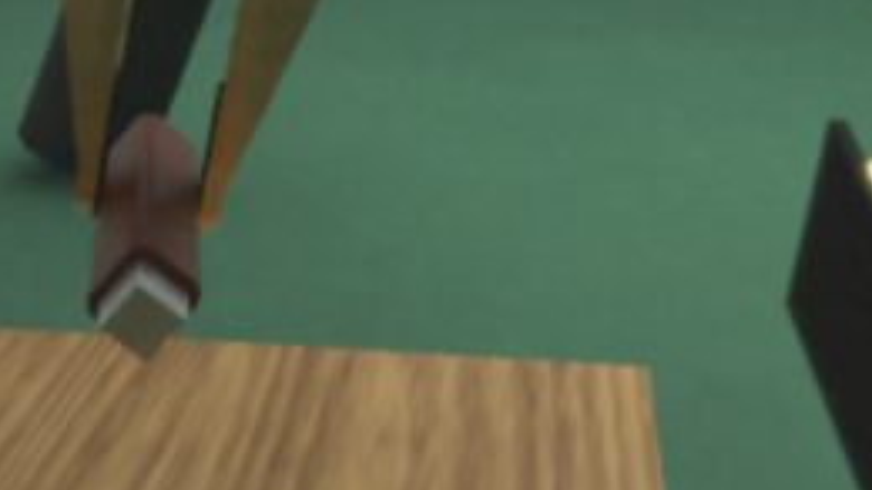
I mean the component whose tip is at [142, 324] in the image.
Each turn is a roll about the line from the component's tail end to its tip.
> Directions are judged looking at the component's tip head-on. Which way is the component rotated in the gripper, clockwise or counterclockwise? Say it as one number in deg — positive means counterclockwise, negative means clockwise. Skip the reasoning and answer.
-29.4

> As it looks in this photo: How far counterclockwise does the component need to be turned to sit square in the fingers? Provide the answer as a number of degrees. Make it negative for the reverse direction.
29.4

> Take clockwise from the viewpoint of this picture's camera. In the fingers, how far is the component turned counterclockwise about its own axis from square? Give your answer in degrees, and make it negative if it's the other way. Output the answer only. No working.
-29.4

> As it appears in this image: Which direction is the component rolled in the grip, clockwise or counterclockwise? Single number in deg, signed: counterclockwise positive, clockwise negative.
-29.4
